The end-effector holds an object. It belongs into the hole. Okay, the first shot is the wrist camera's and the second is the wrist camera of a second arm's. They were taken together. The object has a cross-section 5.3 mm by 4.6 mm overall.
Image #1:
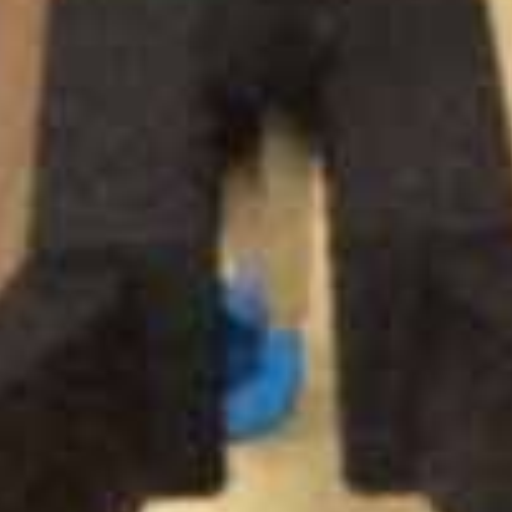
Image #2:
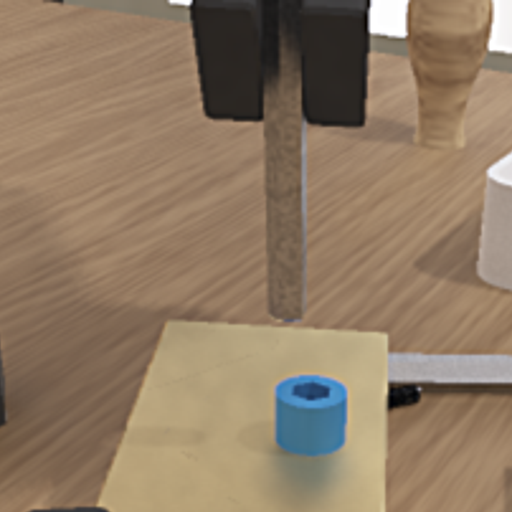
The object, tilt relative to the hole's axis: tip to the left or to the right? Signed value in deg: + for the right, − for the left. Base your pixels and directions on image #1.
-1
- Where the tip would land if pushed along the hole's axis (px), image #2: (286, 392)
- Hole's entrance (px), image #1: (228, 352)
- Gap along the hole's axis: 11.1 mm

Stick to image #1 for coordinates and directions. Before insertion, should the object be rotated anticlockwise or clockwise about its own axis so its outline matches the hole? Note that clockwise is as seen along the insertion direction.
Anticlockwise

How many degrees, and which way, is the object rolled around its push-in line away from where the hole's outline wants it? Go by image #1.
7° clockwise.
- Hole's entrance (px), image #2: (311, 391)
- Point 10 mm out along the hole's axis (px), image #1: (222, 318)

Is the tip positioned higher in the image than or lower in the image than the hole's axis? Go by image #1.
Higher

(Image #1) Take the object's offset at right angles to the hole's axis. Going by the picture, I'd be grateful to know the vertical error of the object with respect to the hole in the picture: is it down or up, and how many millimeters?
Up, 1.0 mm
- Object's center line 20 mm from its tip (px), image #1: (271, 200)
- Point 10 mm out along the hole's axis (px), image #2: (312, 322)

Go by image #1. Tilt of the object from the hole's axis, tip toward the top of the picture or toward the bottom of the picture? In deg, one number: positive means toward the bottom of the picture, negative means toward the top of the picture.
1
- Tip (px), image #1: (274, 296)
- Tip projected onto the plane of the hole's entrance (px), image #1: (277, 336)
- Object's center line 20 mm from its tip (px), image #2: (285, 159)

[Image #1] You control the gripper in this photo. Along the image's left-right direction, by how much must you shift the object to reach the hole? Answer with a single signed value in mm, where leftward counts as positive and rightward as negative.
+3.3 mm

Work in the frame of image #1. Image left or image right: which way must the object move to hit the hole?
Image left
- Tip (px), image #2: (287, 315)
